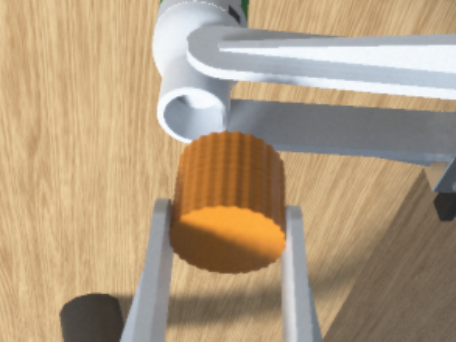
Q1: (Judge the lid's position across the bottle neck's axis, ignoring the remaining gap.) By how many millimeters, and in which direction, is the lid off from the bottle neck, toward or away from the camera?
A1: 5 mm toward the camera
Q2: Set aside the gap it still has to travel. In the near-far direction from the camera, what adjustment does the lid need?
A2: Move it farther from the camera.
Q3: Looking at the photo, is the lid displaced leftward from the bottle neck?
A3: No
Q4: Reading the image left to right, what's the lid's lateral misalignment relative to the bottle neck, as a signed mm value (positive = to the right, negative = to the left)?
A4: +10 mm
